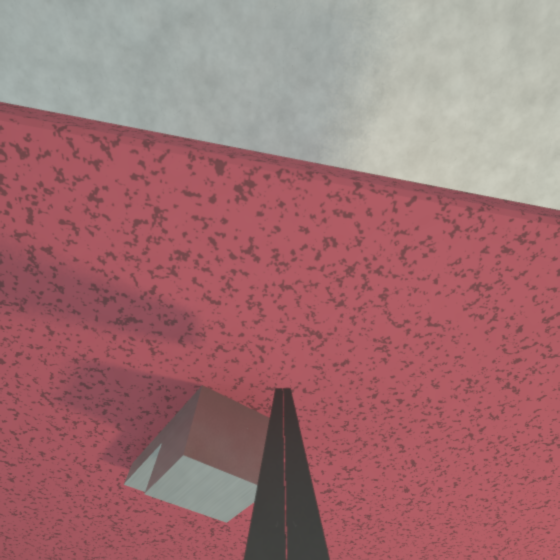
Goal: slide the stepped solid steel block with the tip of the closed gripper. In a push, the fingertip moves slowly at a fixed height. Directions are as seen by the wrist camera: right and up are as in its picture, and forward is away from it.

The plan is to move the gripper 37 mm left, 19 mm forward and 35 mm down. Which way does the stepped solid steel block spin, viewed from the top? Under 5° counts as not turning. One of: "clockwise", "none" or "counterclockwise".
counterclockwise

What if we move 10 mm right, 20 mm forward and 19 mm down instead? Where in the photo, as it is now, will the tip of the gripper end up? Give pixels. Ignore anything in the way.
(305, 424)

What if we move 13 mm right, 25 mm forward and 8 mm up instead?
(310, 362)

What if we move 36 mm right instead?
(375, 400)

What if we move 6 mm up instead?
(283, 383)

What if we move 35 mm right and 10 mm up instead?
(373, 374)
